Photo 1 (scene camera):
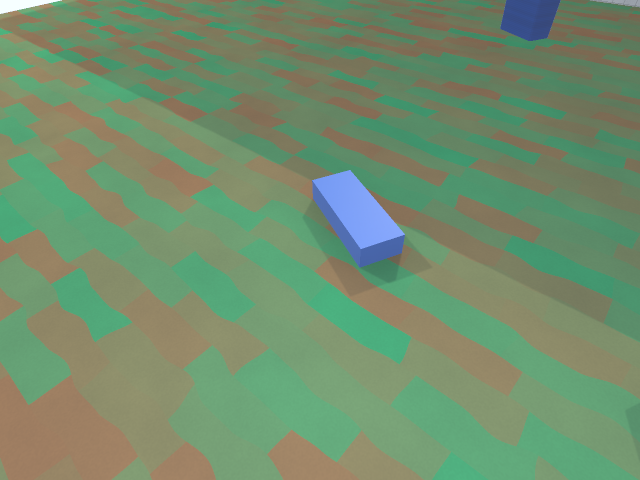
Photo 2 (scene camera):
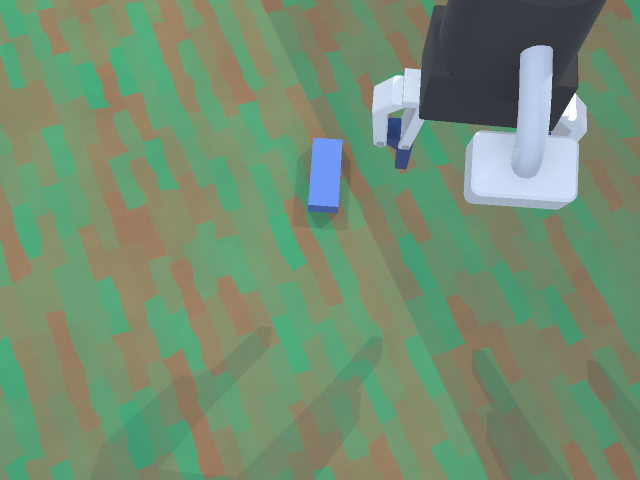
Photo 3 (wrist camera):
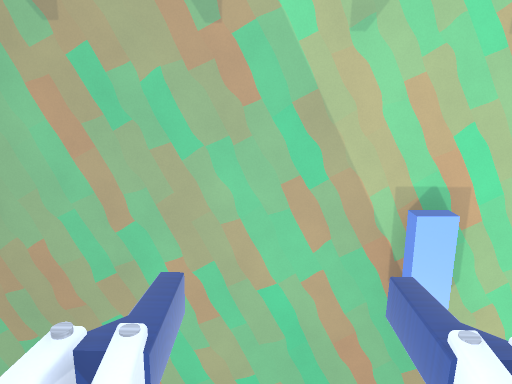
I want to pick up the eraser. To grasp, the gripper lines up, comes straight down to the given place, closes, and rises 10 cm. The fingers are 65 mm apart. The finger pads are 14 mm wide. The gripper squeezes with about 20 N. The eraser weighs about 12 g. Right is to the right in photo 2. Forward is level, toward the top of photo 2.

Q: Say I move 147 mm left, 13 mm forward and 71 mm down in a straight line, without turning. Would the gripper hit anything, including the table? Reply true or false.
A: false
